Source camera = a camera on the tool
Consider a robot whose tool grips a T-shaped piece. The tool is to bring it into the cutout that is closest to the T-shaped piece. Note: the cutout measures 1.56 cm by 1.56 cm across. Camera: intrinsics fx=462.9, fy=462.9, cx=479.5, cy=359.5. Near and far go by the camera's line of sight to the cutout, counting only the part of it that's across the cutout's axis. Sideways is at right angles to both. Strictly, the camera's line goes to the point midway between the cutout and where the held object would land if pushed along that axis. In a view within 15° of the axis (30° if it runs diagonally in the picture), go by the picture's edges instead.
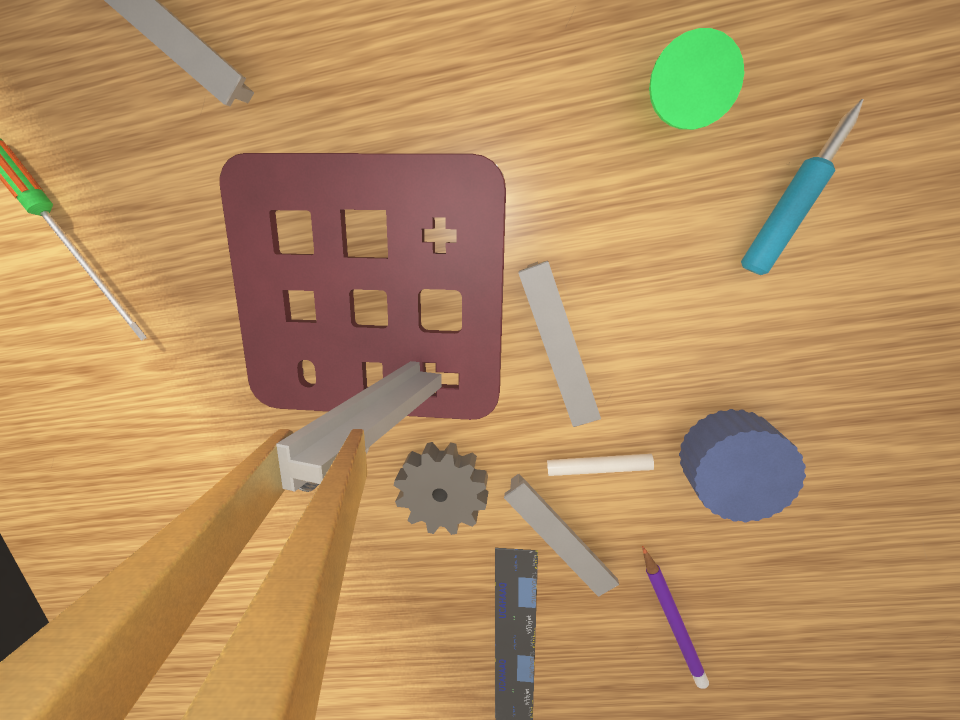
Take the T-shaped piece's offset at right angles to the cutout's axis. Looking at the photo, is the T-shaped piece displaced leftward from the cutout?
Yes
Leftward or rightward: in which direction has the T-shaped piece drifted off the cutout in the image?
Leftward
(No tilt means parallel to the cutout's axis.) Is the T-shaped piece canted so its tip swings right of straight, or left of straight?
Right
